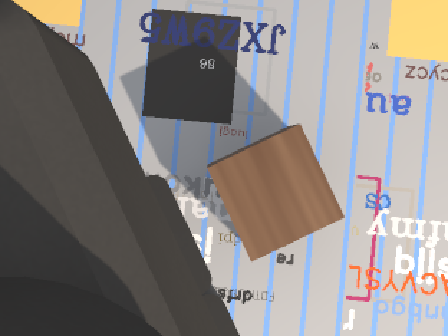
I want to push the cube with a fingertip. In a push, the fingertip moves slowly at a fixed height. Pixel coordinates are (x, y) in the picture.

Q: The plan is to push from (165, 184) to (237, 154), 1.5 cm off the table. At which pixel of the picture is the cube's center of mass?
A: (270, 188)

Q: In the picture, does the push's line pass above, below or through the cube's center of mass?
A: Above it

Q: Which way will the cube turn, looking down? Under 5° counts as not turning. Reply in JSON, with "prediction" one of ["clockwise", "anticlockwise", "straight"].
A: {"prediction": "clockwise"}
